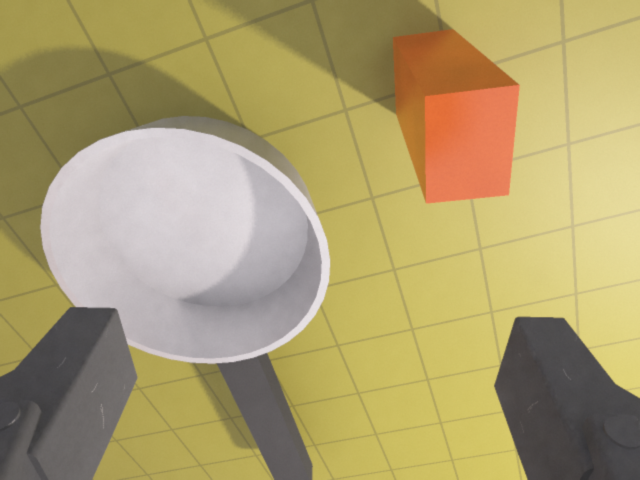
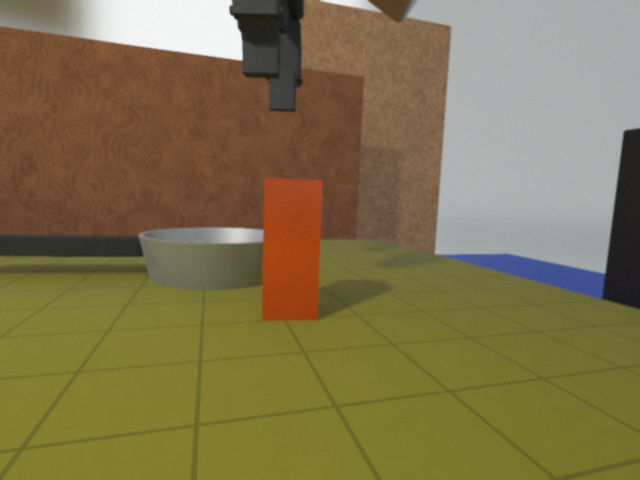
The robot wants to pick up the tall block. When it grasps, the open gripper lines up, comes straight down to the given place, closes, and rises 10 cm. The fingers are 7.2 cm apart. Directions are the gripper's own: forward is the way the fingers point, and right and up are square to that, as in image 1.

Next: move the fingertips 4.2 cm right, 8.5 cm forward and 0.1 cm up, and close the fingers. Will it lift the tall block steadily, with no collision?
Yes

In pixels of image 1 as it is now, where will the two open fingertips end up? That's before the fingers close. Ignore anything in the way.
(341, 162) and (554, 166)
